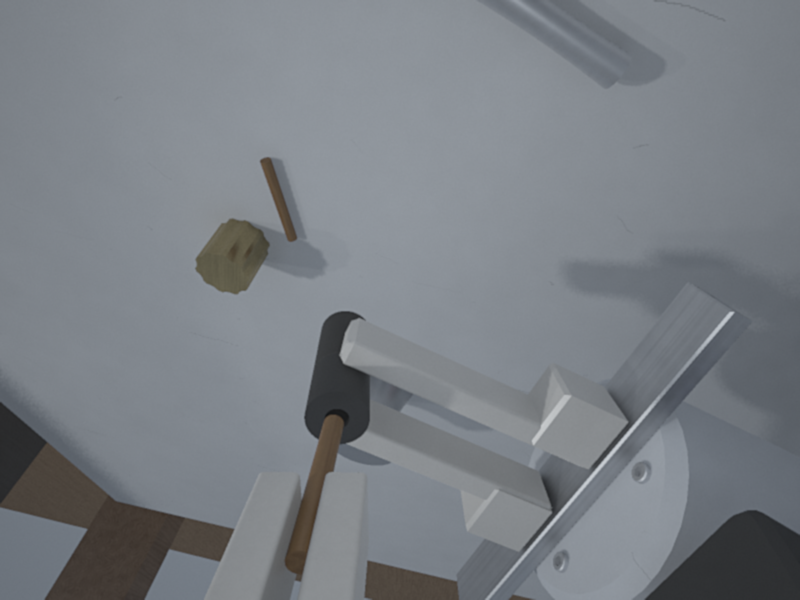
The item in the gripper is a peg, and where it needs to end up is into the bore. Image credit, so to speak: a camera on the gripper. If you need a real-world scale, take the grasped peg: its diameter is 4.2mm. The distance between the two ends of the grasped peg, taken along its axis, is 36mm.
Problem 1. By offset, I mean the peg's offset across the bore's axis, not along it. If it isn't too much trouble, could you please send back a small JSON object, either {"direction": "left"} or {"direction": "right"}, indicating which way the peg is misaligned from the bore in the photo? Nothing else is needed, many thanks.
{"direction": "left"}
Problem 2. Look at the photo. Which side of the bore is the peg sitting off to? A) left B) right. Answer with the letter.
A
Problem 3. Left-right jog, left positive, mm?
-1 mm
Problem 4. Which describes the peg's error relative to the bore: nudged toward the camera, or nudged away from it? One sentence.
It's nudged toward the camera.
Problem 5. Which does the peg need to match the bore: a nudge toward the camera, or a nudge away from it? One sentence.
It needs a nudge away from the camera.
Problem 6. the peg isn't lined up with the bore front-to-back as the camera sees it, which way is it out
forward, toward the camera
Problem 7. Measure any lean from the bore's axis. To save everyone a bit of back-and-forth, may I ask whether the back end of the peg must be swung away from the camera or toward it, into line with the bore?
Away
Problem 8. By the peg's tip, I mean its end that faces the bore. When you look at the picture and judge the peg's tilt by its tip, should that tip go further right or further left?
The tip should go further left.
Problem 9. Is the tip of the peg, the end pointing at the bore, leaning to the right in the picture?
Yes
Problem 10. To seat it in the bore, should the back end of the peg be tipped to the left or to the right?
right
